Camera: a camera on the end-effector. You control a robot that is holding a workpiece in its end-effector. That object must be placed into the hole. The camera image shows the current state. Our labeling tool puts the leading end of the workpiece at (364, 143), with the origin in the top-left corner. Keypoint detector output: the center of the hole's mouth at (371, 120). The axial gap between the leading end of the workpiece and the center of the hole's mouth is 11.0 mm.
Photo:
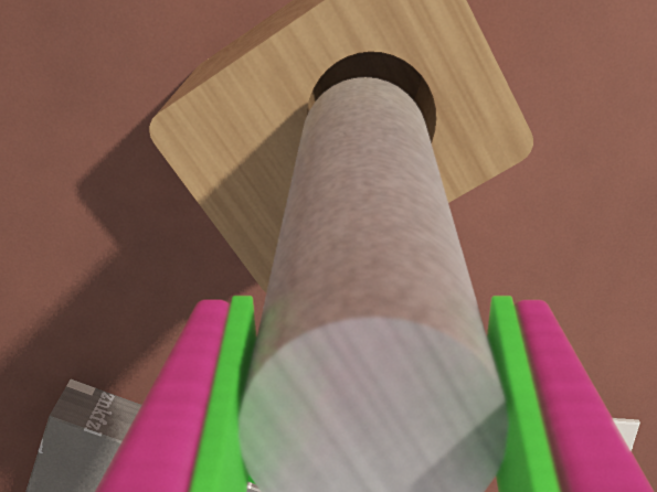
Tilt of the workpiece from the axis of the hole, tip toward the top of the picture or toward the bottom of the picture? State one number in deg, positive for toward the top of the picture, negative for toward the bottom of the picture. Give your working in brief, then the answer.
Tip at (364, 143)
50 mm back along its center line: (367, 224)
If it were straight, that would be at (364, 228)
The difference has a component of 3.3 px toward the top of the picture
At about 5.8 px/mm, that's 3.3 / 5.8 = 0.6 mm
Its rear end leans asin(0.6 / 50) = 1° that way, so its tip points toward the bottom of the picture
So: -1

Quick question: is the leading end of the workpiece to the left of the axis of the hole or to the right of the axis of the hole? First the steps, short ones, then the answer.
Tip at (364, 143), hole at (371, 120)
Gap along the axis ≈ 11.0 mm
Pushed straight in, it lands at (364, 130)
Its miss has a component of 6.8 px left
Scale that way ≈ 4.42 px/mm
Offset = 6.8 / 4.42 = 1.5 mm
So: left

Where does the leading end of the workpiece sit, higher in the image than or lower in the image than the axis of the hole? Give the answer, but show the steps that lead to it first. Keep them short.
Tip at (364, 143), hole at (371, 120)
Gap along the axis ≈ 11.0 mm
Pushed straight in, it lands at (364, 130)
Its miss has a component of 9.4 px toward the bottom of the picture
Scale that way ≈ 4.5 px/mm
Offset = 9.4 / 4.5 = 2.1 mm
So: lower

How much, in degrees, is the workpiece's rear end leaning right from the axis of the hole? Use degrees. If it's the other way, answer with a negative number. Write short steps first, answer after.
Tip at (364, 143)
50 mm back along its center line: (367, 224)
If it were straight, that would be at (364, 228)
The difference has a component of 2.4 px right
At about 6.09 px/mm, that's 2.4 / 6.09 = 0.4 mm
Its rear end leans asin(0.4 / 50) = 0° that way
So: 0

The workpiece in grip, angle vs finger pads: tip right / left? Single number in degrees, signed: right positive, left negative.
0
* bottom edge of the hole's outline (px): (371, 184)
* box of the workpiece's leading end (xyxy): [302, 78, 427, 204]
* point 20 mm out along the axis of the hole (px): (372, 145)
